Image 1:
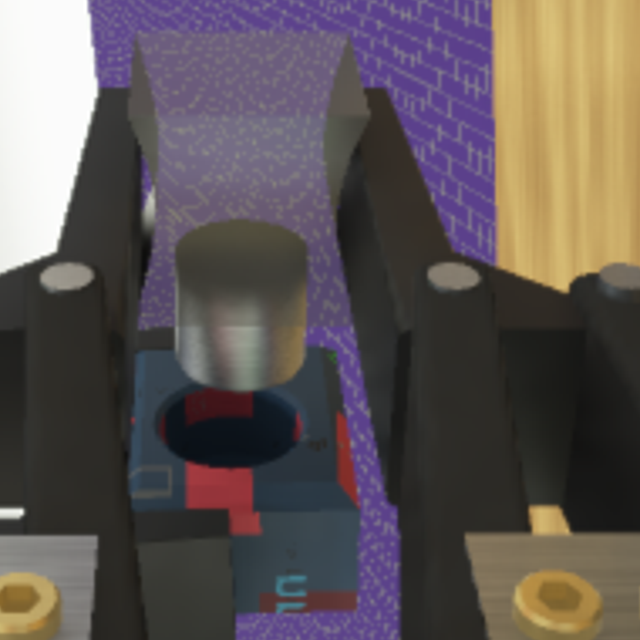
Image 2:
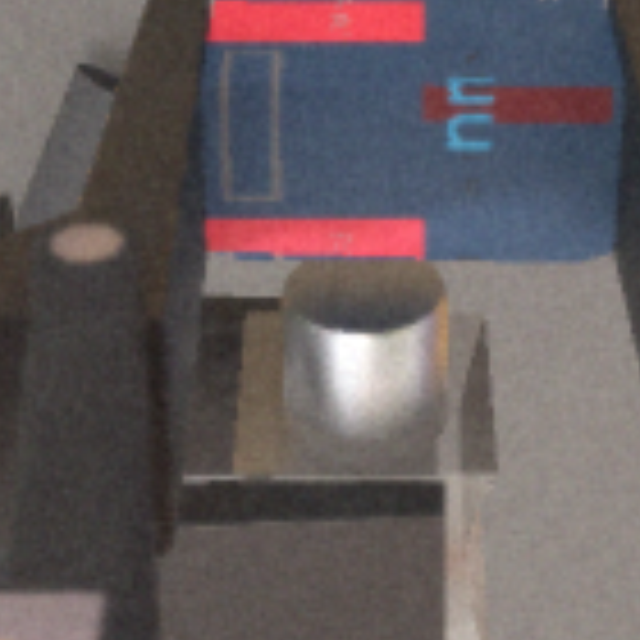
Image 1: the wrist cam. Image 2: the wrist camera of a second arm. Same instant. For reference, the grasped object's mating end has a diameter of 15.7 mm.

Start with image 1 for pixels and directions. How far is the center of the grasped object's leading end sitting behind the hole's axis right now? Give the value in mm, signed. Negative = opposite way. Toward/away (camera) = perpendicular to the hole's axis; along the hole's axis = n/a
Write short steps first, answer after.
Image 1: tip at (240, 357), hole at (230, 421)
Image 2: tip at (364, 287), hole at (384, 195)
Let g be the gap along the axis, d the offset away from image 1's camera, and s the offset to the right in image 1
s ≈ 1.3 mm
In image 1 it looks 7.7 mm out along the axis: 0.81 g + 0.59 d = 7.7
In image 2 it looks -1.8 mm across the axis (right is positive): 1.0 d - 0.03 s = -1.8
Solving: g = 10.8 mm, d = -1.8 mm
=> -1.8
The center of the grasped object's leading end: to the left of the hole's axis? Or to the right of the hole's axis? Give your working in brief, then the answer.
Tip at (240, 357), hole at (230, 421)
Gap along the axis ≈ 10.8 mm
Pushed straight in, it lands at (241, 429)
Its miss has a component of 10.7 px to the right
Scale that way ≈ 7.97 px/mm
Offset = 10.7 / 7.97 = 1.3 mm
=> Right
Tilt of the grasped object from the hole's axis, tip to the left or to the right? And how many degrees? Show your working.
Tip at (240, 357)
30 mm back along its center line: (244, 133)
If it were straight, that would be at (236, 134)
The difference has a component of 7.6 px to the right
At about 8.88 px/mm, that's 7.6 / 8.88 = 0.9 mm
Its rear end leans asin(0.9 / 30) = 2° that way, so its tip points to the left
=> 2 deg left
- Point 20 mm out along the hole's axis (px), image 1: (227, 285)
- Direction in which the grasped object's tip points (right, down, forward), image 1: [-0.01, 0.89, 0.46]
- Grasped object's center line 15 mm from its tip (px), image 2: (365, 415)
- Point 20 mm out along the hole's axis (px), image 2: (382, 377)
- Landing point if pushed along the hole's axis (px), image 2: (365, 187)
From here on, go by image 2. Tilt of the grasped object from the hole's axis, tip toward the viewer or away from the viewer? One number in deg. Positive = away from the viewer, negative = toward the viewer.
-2
